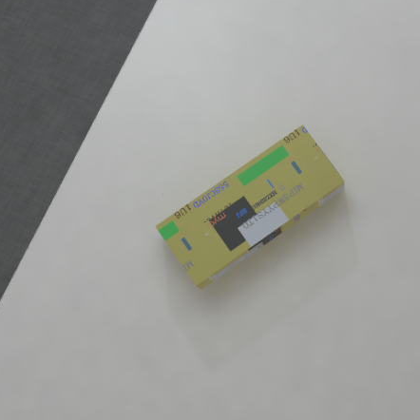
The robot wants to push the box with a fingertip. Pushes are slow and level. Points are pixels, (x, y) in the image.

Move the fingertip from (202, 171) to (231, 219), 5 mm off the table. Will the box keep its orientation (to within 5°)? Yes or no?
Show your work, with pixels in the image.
In the image, it goes mostly down.
The center of mass is at (252, 207).
The push's line passes left of the center of mass.
Pushing down, left of the center of mass, turns it counterclockwise.
Answer: No
